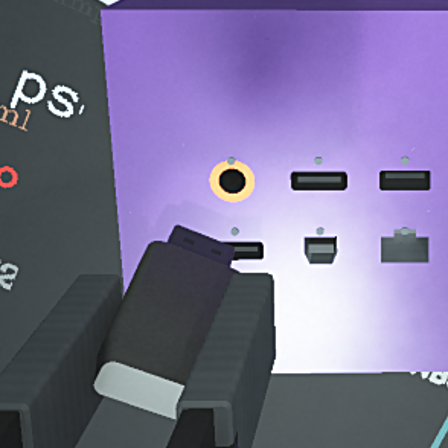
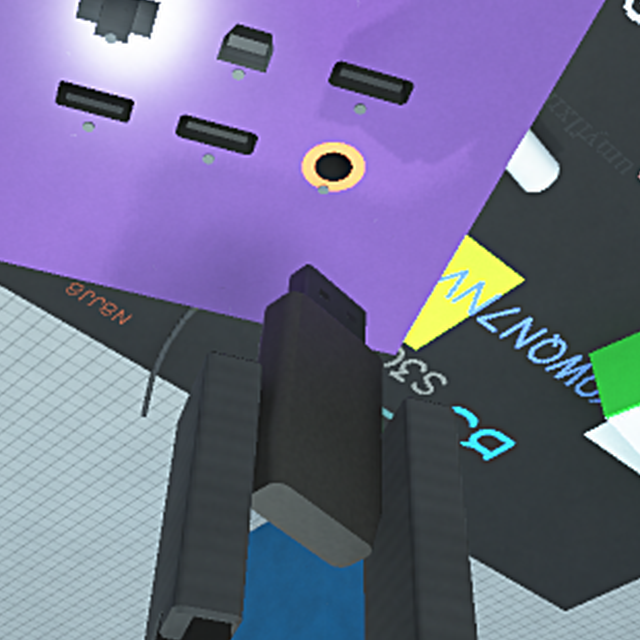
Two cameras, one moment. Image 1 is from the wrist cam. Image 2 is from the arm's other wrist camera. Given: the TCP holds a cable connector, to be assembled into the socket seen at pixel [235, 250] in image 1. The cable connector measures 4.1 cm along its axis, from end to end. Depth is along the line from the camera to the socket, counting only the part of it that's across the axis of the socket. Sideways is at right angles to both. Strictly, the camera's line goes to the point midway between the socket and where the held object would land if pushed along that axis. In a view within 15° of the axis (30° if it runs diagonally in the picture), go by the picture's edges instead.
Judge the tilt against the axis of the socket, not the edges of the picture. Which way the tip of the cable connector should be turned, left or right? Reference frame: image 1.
It should be turned to the right.
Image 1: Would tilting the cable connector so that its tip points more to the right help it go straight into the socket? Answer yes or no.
yes
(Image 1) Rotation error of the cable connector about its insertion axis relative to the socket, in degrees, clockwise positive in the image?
+28
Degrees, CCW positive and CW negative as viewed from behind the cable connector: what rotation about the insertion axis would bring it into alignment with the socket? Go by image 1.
28°
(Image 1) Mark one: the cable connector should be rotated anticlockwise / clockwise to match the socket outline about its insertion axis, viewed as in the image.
anticlockwise
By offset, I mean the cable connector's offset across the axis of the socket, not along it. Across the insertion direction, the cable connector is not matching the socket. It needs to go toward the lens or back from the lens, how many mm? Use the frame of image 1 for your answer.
Back from the lens, 17.6 mm.
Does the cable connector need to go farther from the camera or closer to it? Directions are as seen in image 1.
Farther from the camera, by 17.6 mm.
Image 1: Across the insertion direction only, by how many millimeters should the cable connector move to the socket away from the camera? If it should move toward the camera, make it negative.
+17.6 mm
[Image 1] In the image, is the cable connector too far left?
Yes
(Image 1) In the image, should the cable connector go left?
No
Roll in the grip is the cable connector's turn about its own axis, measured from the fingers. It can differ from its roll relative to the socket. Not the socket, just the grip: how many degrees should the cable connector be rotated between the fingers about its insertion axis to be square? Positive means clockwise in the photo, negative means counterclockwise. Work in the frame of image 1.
-28°
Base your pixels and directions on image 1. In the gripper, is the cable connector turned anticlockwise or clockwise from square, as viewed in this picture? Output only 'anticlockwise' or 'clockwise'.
clockwise
